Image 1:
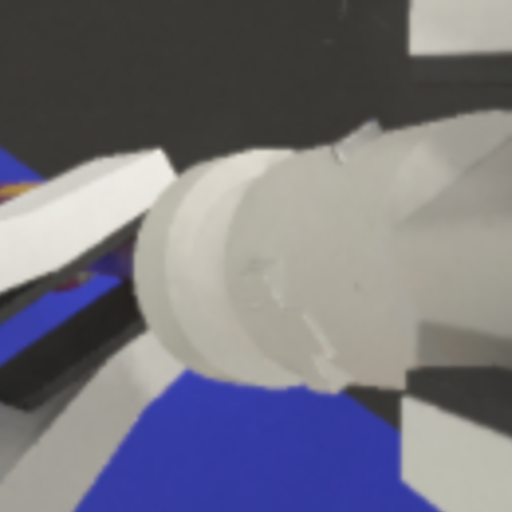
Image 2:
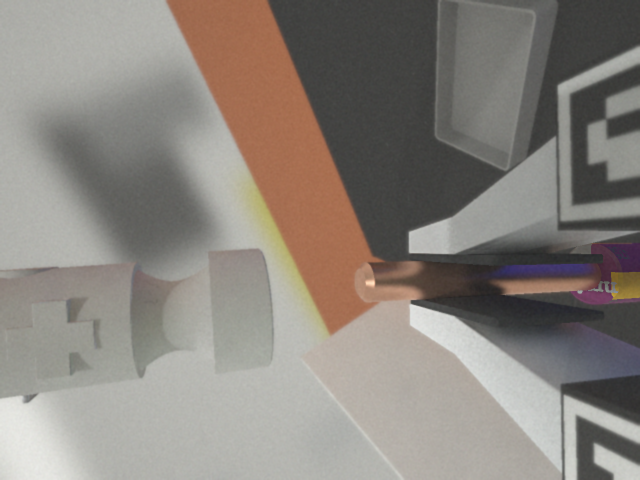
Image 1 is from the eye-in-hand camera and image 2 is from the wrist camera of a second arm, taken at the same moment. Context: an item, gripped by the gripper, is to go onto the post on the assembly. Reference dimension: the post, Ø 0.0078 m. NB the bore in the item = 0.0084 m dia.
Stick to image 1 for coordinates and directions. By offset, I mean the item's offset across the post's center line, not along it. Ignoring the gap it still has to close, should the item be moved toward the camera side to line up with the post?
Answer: No
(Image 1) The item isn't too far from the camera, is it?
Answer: No, it isn't.
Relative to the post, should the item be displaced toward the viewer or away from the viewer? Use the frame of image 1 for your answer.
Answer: Away from the viewer
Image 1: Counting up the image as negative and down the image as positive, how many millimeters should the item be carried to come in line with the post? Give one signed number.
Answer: -0.8 mm
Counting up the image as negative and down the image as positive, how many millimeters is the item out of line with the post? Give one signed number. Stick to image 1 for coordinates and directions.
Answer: +0.8 mm
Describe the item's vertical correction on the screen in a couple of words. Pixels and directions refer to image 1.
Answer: Move it up
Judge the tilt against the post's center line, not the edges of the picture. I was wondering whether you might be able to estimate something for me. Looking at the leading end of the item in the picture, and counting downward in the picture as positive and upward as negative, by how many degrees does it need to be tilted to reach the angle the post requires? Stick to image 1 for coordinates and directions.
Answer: -4°
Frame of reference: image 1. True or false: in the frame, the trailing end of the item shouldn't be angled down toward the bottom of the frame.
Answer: False
